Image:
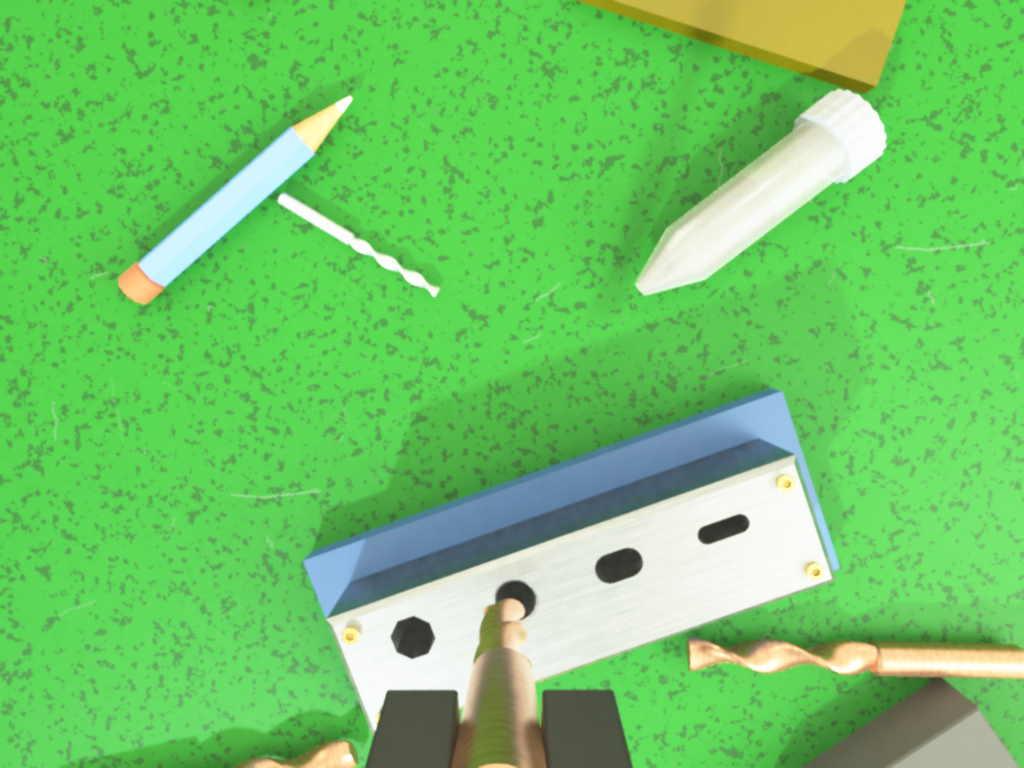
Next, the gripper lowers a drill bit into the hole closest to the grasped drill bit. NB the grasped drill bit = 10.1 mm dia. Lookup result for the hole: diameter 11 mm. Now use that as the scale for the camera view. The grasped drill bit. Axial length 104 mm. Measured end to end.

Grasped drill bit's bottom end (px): (503, 612)
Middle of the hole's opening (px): (515, 601)
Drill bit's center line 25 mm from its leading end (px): (503, 634)
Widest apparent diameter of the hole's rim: 42 px
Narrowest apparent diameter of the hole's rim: 40 px
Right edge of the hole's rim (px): (536, 601)
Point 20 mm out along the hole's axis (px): (516, 637)
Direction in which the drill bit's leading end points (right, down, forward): [0.00, 0.16, 0.99]
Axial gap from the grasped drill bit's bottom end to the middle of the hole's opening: 12.0 mm
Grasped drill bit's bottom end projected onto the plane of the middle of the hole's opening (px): (504, 592)
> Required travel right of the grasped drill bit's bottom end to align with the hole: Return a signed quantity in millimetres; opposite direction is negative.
2.9
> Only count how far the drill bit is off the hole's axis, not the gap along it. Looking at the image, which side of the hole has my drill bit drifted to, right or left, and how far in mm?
Left, 2.9 mm
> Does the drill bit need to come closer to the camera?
No.
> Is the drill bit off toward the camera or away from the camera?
toward the camera
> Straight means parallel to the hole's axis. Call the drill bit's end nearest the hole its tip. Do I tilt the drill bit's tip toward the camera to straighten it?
Yes.
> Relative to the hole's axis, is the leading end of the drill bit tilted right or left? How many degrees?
0°
